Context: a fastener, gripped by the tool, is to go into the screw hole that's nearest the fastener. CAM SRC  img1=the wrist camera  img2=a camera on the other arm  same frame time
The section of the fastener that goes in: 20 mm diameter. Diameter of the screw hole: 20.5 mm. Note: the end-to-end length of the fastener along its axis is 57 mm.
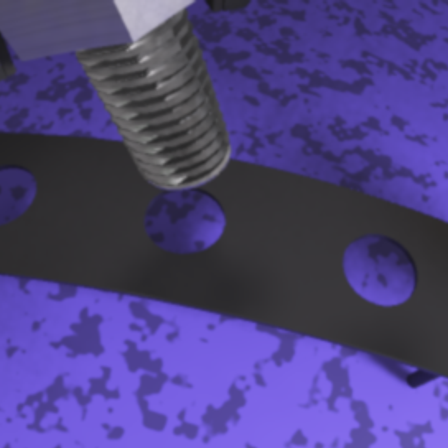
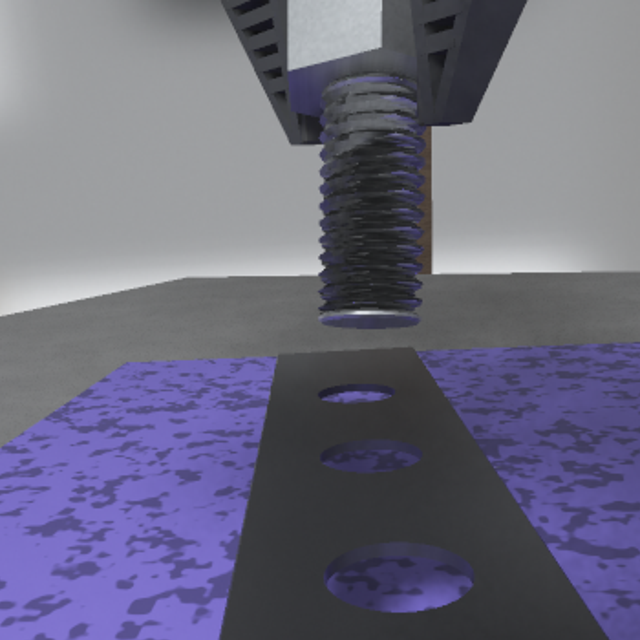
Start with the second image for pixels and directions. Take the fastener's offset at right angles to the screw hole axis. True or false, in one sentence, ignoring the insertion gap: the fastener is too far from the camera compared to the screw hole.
False, it is not too far from the camera.
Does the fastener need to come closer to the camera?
No.
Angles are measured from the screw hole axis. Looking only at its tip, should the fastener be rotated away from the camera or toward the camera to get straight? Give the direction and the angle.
Away from the camera, 16°
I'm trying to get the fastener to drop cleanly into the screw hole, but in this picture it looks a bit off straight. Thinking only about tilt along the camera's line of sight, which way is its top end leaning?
Away from the camera
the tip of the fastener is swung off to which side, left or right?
left
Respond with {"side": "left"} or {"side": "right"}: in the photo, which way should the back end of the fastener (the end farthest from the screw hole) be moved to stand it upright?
{"side": "left"}
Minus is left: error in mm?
0.7 mm
